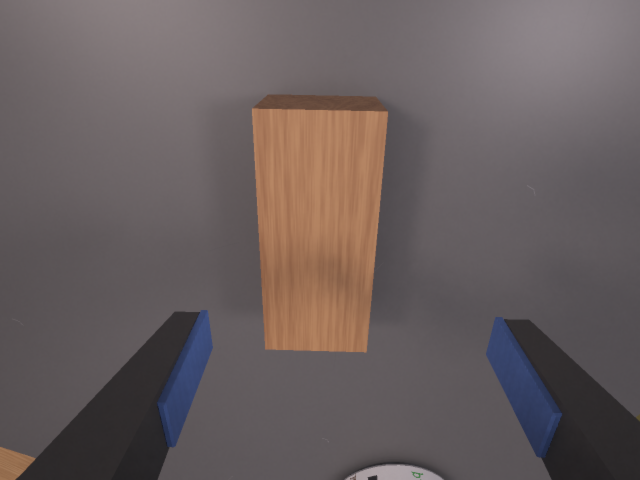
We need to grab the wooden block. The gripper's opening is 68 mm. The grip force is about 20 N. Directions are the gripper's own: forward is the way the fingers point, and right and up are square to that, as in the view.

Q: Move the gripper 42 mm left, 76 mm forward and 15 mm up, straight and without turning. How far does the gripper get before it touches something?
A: About 67 mm

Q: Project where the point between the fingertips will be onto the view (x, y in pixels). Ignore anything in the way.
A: [237, 174]
